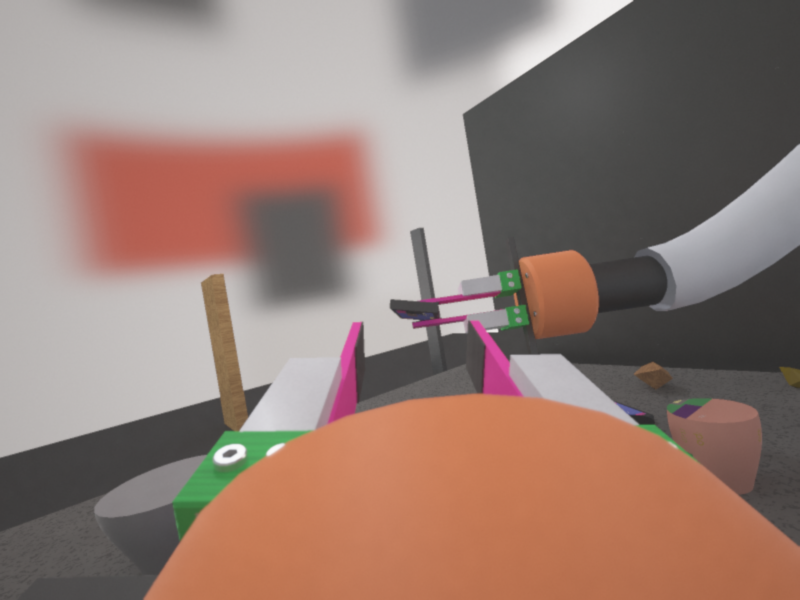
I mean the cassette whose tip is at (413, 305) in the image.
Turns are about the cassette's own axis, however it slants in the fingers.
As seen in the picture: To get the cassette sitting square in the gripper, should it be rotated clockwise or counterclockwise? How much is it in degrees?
counterclockwise, 14.0 degrees
